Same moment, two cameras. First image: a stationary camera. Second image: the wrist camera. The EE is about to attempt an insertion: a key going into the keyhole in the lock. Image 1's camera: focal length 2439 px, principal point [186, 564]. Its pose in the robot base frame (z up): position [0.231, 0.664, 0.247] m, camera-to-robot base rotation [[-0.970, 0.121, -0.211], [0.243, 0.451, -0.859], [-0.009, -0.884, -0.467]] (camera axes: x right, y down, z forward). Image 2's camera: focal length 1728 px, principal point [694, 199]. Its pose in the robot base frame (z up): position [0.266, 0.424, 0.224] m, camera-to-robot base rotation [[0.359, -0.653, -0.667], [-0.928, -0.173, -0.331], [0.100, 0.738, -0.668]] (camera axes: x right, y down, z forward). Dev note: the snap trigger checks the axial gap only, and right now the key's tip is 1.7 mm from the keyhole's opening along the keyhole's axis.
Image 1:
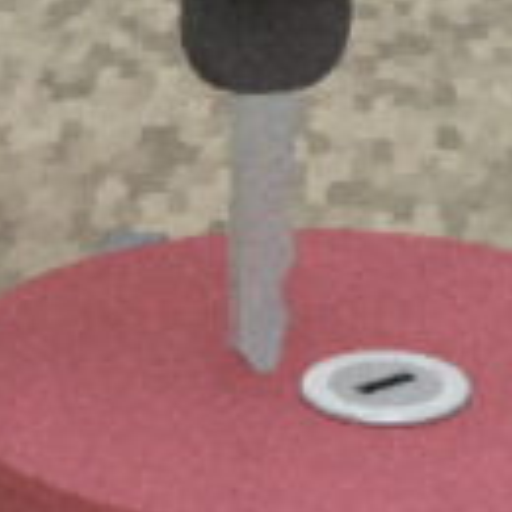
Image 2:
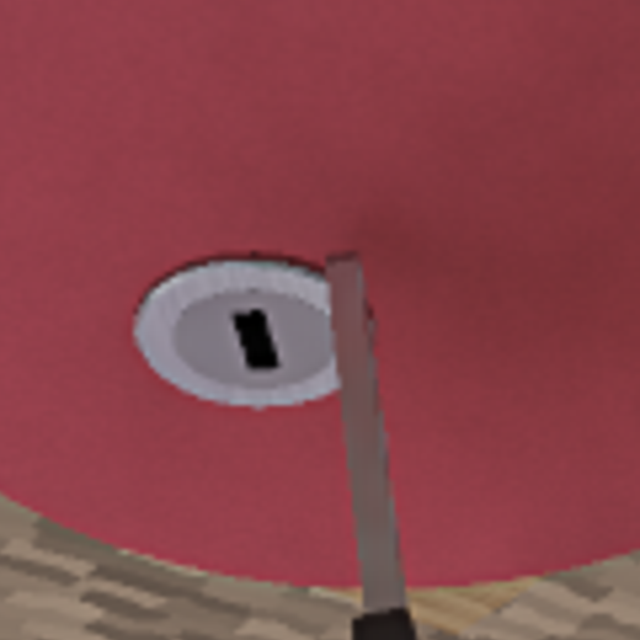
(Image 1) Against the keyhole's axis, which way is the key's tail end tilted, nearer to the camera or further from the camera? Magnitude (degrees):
9° further
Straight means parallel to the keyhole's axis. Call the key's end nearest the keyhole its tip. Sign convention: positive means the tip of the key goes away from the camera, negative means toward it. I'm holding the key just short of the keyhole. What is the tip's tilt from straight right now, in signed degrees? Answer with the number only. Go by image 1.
-9
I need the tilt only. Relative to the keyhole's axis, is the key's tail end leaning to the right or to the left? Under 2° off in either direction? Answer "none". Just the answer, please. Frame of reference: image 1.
none
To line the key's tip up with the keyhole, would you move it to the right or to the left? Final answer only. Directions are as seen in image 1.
Right
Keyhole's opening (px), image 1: [385, 383]
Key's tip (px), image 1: [260, 368]
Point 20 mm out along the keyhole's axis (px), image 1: [390, 226]
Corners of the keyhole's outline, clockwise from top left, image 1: [350, 388], [405, 371], [420, 379], [365, 396]
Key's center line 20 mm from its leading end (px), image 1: [263, 204]
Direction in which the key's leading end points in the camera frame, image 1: [-0.01, 0.95, 0.32]
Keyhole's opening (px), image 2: [256, 340]
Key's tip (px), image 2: [344, 260]
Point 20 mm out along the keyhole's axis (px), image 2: [239, 538]
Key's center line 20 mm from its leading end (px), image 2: [370, 473]
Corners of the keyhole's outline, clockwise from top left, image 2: [230, 311], [264, 309], [281, 368], [248, 370]
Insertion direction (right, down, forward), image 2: [-0.10, -0.74, 0.67]
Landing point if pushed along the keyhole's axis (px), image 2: [345, 245]
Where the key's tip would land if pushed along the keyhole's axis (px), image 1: [260, 381]
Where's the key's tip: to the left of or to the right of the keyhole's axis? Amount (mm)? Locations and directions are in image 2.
6.9 mm right
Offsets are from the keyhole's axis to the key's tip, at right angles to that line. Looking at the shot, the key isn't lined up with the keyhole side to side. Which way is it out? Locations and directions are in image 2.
Right
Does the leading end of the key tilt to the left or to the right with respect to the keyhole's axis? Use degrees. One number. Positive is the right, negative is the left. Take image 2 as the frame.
-8
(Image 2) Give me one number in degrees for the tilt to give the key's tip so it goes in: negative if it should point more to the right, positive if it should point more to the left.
-8°
